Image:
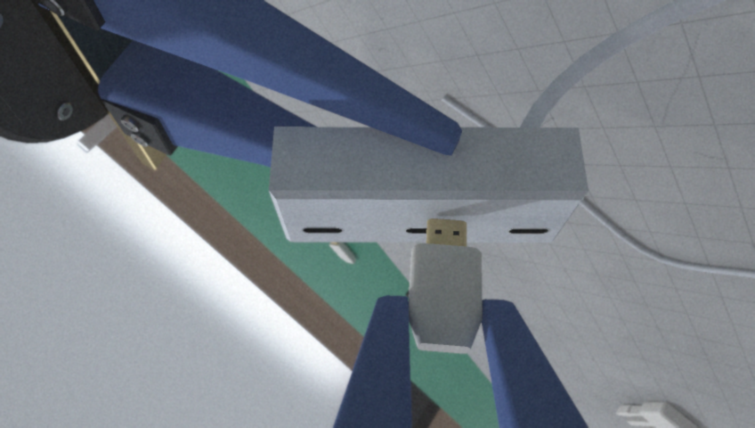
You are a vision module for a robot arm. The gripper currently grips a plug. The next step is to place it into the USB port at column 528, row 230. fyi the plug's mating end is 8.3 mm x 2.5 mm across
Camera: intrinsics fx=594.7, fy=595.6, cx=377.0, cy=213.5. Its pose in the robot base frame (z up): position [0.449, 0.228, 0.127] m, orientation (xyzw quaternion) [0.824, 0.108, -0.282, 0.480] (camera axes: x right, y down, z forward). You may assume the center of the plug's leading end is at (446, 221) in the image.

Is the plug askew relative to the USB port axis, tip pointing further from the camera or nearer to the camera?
Further
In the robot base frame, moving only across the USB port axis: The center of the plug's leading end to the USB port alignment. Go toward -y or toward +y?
-y
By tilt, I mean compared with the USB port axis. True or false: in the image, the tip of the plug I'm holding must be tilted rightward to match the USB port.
False
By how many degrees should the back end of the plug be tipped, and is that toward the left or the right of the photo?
3°, toward the right.
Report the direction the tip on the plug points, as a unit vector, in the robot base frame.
[-0.50, -0.03, -0.86]
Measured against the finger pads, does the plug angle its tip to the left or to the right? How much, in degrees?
Right, 2°
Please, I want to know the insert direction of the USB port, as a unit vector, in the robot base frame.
[-0.56, 0.11, -0.82]
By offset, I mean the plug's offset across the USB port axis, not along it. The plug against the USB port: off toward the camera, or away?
toward the camera
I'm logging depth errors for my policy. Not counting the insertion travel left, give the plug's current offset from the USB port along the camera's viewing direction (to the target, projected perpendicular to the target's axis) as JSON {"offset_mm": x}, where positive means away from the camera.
{"offset_mm": -11}
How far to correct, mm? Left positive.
-17 mm
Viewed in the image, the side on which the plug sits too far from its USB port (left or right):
Left
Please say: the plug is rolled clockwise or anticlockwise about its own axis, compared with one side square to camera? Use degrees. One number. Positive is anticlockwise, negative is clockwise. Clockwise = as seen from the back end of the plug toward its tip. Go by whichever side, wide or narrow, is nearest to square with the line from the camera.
-5
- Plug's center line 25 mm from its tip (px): (444, 335)
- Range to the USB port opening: 13.6 cm
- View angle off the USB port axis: 68°
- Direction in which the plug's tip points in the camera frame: [0.08, -0.84, 0.53]
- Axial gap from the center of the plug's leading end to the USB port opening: 1 mm
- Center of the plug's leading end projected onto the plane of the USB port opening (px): (446, 216)
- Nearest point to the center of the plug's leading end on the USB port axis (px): (529, 235)
